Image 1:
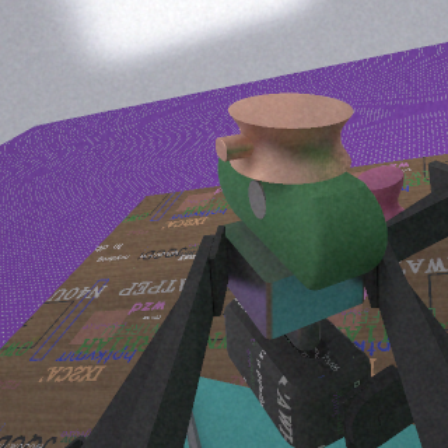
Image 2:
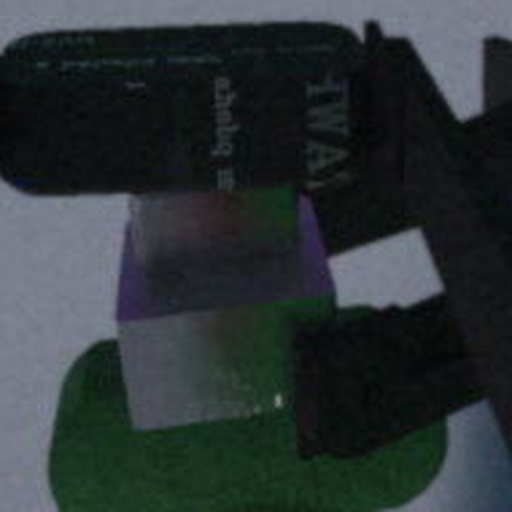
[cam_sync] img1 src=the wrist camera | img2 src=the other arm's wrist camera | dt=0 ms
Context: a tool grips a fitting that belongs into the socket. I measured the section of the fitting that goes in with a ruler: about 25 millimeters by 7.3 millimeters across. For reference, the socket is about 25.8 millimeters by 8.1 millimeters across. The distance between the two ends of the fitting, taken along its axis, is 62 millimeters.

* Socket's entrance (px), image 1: (297, 329)
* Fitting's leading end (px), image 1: (290, 322)
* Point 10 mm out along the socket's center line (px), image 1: (296, 298)
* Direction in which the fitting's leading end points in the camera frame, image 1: [0.00, 0.96, 0.28]
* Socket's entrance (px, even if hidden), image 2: (199, 161)
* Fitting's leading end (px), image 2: (210, 180)
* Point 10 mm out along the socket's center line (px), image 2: (201, 228)
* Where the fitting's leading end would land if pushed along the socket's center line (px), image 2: (209, 152)
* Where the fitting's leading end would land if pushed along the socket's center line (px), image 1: (290, 336)
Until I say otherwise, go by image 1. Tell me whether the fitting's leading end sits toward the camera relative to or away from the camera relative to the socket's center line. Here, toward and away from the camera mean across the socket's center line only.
Toward
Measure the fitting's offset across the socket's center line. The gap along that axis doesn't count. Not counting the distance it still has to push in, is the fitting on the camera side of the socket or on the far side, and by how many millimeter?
On the camera side, 2.9 mm.
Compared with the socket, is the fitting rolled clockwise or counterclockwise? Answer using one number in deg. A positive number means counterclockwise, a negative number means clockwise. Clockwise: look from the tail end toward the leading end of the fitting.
0
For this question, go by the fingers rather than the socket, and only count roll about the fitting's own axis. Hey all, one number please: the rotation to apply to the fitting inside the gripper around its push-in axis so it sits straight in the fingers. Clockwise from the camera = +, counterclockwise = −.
28°
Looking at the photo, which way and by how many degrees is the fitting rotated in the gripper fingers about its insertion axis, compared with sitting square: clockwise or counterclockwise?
counterclockwise, 28°
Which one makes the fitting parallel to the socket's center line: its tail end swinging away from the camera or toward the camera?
Away
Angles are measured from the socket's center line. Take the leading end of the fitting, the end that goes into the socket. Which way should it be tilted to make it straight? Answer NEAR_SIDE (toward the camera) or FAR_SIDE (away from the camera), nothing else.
NEAR_SIDE
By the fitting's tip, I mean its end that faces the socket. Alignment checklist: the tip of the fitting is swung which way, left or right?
left
